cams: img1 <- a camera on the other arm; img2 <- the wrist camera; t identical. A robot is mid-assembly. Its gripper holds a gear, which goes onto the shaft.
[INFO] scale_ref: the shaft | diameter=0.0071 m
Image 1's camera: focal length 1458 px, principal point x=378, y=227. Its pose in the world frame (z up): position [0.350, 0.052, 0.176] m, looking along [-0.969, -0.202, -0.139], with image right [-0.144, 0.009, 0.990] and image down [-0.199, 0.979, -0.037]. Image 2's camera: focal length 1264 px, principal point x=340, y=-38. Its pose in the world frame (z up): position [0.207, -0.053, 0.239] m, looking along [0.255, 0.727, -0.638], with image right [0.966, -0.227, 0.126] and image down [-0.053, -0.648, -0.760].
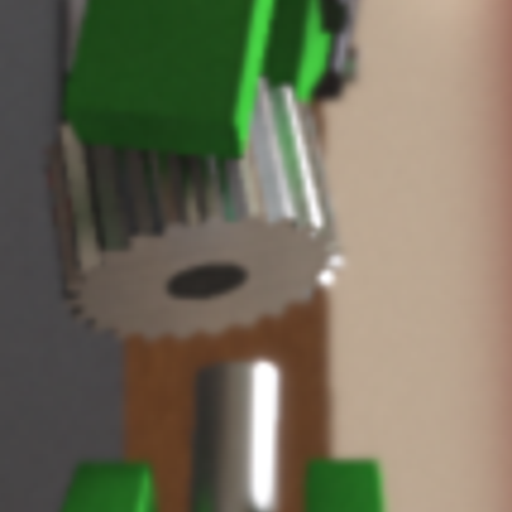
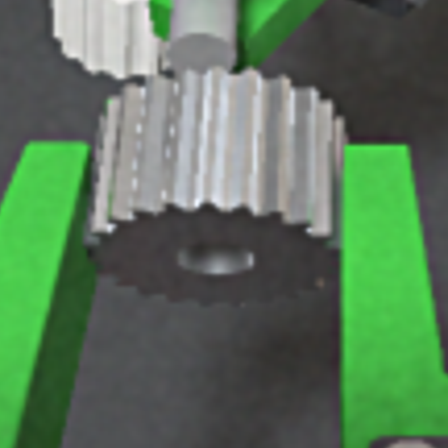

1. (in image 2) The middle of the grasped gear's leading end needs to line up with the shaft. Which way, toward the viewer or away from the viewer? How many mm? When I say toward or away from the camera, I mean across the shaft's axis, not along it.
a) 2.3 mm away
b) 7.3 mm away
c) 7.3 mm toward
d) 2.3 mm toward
d
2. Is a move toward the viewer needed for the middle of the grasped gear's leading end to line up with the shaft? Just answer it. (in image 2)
yes
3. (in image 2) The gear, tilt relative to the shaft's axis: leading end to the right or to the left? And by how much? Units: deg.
0 deg
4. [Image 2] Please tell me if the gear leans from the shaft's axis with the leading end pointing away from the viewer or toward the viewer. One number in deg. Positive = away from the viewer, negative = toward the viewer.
-12
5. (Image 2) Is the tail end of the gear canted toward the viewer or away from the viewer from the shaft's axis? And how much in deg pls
12 deg away
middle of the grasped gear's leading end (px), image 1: x=206, y=281
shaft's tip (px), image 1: x=236, y=375
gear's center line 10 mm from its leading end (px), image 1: x=188, y=181
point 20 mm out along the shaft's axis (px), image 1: x=244, y=165
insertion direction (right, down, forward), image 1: [0.00, 0.92, -0.40]
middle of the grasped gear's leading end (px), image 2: x=223, y=130
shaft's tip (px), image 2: x=201, y=57
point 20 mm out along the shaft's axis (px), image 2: x=187, y=214
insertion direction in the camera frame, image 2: [-0.02, -0.66, 0.75]
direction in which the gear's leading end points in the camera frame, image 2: [0.01, -0.81, 0.59]
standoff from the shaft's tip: 7.6 mm
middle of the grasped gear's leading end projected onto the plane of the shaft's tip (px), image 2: x=227, y=74
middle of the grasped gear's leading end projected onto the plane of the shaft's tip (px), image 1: x=202, y=366
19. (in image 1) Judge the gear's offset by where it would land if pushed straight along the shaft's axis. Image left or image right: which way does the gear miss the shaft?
Image left
